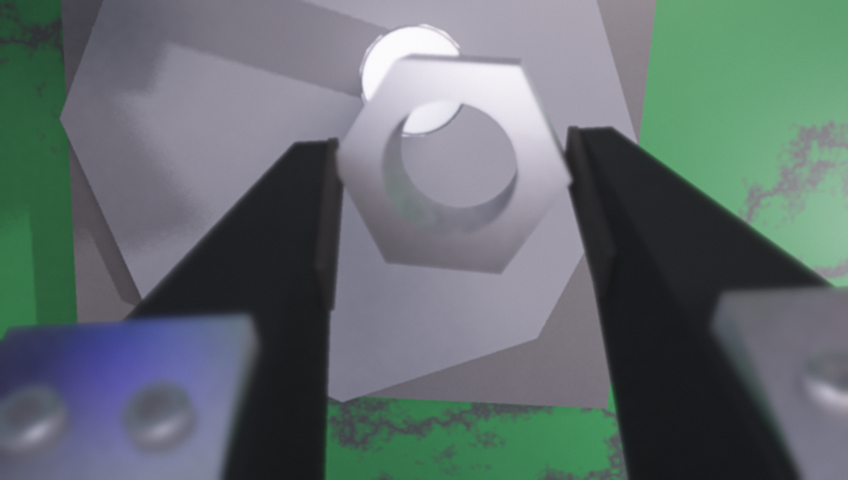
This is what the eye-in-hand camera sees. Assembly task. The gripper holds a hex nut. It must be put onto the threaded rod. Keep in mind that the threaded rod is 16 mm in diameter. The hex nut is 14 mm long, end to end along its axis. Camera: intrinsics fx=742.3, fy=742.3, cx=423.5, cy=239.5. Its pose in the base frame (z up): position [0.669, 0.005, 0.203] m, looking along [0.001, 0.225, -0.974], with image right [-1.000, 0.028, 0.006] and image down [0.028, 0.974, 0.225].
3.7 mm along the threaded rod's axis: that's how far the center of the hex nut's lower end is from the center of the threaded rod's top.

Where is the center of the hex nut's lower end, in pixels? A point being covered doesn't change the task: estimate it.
[460, 149]

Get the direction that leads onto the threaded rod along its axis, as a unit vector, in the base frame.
[0.00, 0.00, -1.00]

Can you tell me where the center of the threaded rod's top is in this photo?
[414, 81]

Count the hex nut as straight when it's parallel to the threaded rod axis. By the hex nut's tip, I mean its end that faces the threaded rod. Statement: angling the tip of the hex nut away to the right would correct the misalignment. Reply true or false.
false

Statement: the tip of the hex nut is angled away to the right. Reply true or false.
true

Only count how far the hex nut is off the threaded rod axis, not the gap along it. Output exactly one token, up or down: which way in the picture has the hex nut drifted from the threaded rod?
down

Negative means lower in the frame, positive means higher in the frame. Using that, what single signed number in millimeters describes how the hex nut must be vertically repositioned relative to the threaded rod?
+9 mm

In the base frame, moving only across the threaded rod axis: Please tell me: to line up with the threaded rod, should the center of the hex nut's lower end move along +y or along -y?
-y

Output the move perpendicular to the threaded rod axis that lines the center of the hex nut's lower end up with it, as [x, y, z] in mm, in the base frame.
[6.1, -9.4, 0.0]

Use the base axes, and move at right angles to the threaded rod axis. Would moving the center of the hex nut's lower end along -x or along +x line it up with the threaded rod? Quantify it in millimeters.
6 mm +x

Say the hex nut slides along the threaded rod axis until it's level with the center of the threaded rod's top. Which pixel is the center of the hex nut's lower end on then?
[458, 146]

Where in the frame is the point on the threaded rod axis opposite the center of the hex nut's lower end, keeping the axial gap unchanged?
[414, 81]

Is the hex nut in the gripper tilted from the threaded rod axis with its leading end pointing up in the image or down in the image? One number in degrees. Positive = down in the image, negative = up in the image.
-5

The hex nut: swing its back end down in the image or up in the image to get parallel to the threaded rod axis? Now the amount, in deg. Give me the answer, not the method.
5° up

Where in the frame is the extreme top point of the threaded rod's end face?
[414, 28]
